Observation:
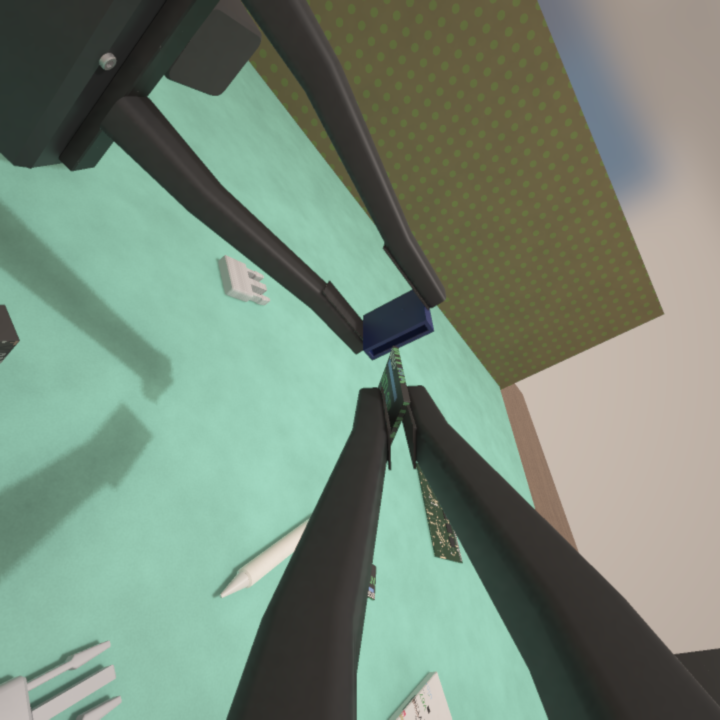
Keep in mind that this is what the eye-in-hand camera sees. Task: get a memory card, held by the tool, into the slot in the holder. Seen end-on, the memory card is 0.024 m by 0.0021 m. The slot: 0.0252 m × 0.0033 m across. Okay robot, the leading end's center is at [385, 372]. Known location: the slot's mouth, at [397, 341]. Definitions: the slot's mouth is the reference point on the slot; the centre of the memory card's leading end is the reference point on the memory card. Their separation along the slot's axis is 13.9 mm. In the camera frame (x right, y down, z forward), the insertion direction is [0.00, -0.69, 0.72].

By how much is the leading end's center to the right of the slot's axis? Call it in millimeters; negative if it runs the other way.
-5.6

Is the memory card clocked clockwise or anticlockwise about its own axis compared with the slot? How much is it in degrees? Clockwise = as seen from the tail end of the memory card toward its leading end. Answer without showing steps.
anticlockwise, 41°

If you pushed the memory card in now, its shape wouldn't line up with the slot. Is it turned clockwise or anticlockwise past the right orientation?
It's turned anticlockwise past it.

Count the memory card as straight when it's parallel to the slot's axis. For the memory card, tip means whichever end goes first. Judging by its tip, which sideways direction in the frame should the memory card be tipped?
Right

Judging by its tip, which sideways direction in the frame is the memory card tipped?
Left

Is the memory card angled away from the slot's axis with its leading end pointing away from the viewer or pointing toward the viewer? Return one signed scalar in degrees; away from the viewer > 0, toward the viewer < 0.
10

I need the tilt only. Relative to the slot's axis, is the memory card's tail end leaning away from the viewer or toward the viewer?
toward

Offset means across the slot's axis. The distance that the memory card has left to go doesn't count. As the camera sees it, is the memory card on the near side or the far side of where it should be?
the far side

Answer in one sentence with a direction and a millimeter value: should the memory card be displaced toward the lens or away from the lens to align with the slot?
It should be displaced 3.2 mm toward the lens.

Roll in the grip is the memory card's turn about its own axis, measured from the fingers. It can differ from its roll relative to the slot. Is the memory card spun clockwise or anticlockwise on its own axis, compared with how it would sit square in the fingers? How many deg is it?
clockwise, 18°
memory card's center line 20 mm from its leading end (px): [390, 406]
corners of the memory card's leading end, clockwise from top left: [392, 345], [398, 346], [379, 397], [374, 396]
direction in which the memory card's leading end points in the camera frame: [-0.04, -0.55, 0.83]
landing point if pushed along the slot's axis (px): [384, 348]
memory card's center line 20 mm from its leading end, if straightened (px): [387, 413]
